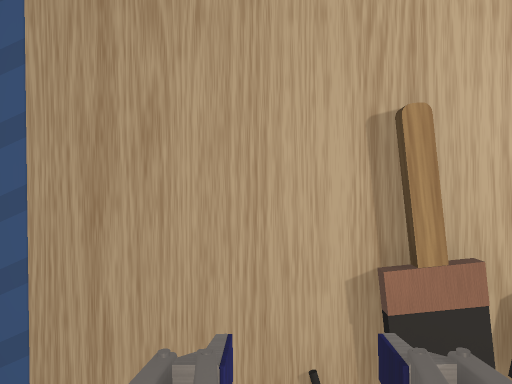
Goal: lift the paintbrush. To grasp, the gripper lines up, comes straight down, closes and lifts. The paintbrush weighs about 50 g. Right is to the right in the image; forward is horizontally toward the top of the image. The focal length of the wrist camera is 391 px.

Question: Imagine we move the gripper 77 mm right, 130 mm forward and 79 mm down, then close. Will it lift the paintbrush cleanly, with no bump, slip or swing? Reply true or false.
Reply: false

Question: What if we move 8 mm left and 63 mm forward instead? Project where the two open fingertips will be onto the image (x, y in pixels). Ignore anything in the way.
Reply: (214, 206) and (359, 204)

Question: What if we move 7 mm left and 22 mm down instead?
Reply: (221, 336) and (348, 336)

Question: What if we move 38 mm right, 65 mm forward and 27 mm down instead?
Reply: (315, 200) and (441, 198)

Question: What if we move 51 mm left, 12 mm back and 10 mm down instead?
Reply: (119, 372) and (254, 372)
